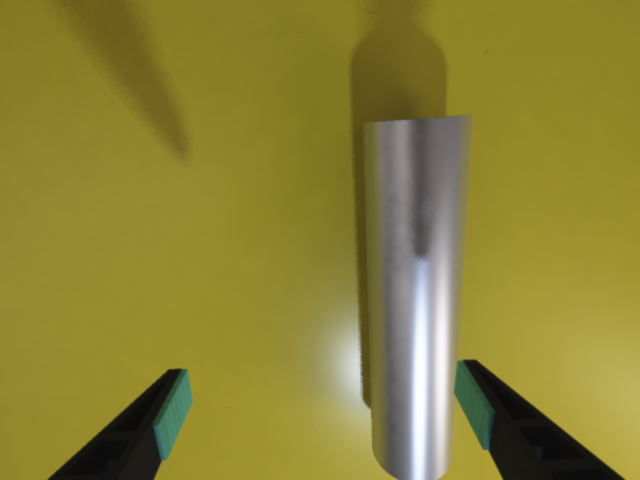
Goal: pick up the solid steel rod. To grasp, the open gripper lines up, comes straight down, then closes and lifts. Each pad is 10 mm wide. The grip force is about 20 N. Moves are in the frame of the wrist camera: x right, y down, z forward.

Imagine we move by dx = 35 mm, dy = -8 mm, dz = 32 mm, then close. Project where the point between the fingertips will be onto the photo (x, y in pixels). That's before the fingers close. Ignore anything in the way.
(422, 320)

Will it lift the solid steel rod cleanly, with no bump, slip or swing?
No

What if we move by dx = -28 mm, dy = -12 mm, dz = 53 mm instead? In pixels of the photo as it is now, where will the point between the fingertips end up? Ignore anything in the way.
(252, 299)

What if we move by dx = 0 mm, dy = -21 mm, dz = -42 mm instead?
(325, 351)

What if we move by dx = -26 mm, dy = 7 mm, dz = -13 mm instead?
(203, 434)

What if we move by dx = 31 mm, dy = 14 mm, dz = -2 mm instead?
(444, 438)

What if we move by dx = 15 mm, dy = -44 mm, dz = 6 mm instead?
(379, 212)

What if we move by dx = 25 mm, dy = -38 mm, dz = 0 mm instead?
(419, 234)

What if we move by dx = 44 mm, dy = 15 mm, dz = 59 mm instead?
(425, 361)

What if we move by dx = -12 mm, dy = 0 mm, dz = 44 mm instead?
(289, 335)
